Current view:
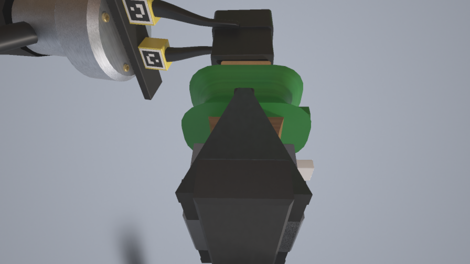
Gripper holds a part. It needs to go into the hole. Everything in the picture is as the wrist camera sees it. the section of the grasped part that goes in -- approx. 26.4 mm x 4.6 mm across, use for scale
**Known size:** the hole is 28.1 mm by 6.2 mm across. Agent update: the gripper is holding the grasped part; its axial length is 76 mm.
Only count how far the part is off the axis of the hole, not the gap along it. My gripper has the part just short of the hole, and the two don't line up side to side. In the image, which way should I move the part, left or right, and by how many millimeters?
Left, 2.0 mm
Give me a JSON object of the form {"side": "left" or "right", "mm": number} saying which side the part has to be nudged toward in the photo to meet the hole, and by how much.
{"side": "left", "mm": 2.0}
